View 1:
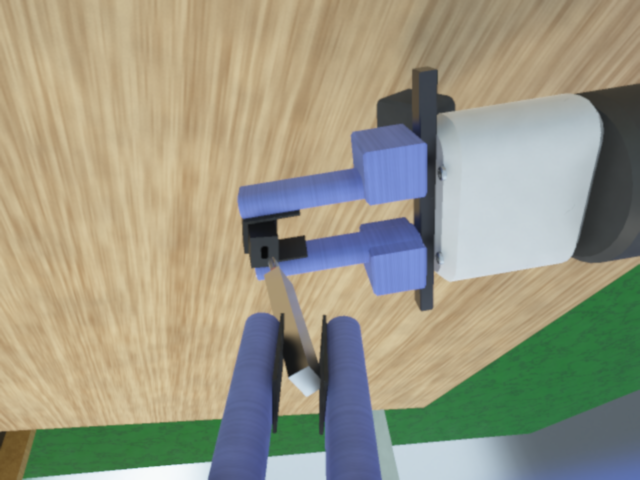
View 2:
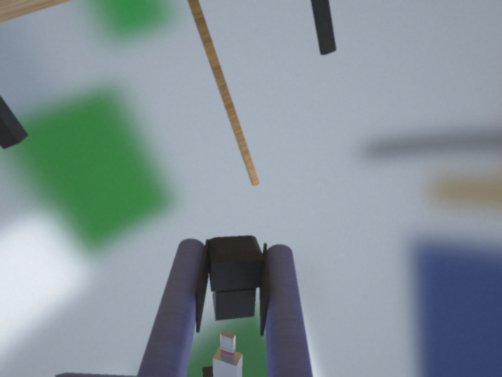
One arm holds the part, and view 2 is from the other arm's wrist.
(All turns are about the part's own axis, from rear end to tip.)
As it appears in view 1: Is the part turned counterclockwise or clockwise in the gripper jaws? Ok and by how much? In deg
31° counterclockwise
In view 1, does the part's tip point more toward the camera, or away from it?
Away
